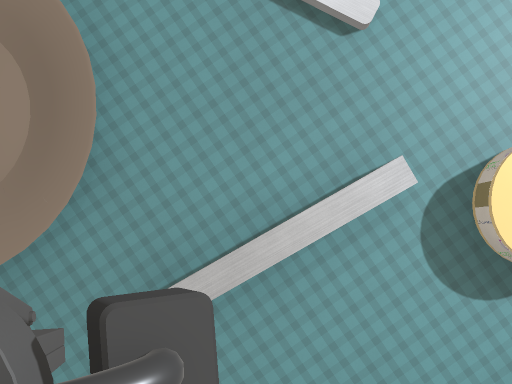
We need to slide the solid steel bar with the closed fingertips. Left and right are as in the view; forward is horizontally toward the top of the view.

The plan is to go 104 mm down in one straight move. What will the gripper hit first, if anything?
Nothing
